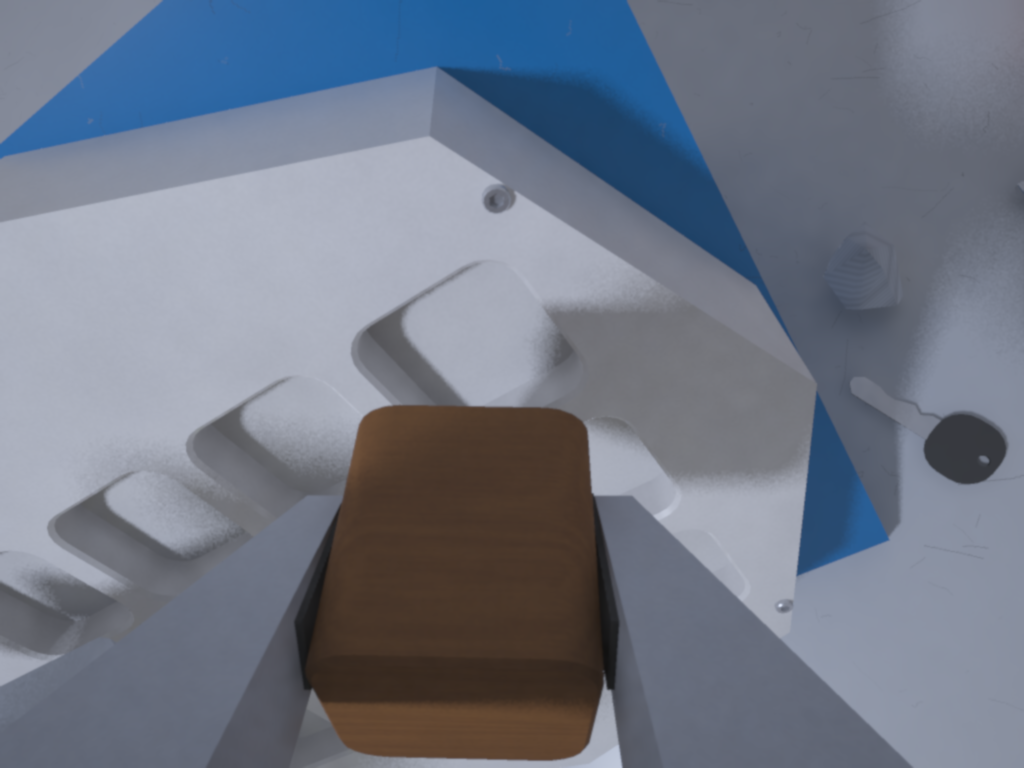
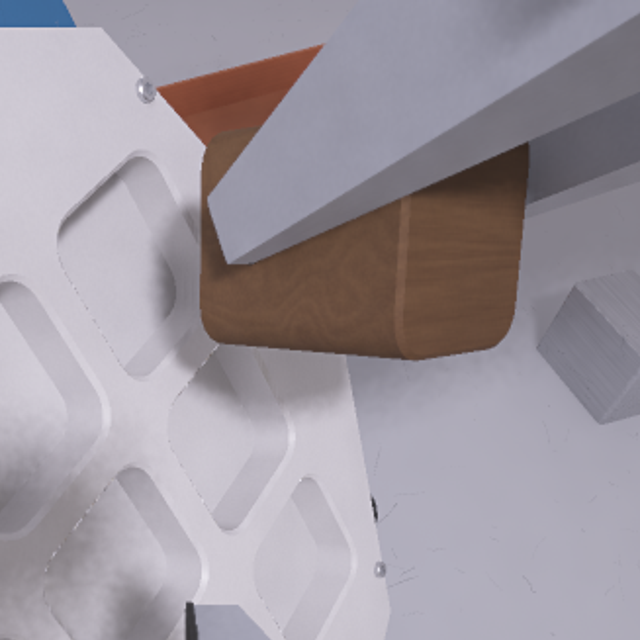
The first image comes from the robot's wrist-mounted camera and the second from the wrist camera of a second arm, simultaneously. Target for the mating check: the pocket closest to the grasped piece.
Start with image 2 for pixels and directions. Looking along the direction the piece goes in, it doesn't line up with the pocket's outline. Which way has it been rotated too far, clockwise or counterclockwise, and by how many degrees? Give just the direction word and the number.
clockwise 33

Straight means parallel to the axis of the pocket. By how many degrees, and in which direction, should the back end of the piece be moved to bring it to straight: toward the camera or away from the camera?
5°, away from the camera

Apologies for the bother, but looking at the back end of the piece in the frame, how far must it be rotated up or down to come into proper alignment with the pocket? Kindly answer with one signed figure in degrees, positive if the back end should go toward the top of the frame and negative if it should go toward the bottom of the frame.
+8°

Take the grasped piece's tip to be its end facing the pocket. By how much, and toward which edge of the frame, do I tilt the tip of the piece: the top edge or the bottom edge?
8° toward the bottom edge
